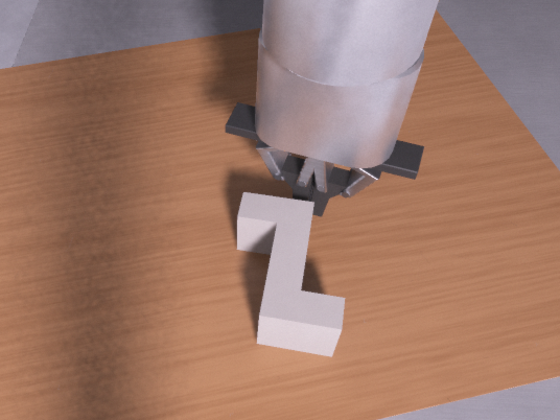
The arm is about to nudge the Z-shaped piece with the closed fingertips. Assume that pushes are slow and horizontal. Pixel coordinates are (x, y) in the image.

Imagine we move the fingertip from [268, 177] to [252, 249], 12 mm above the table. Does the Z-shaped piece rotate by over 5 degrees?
Yes
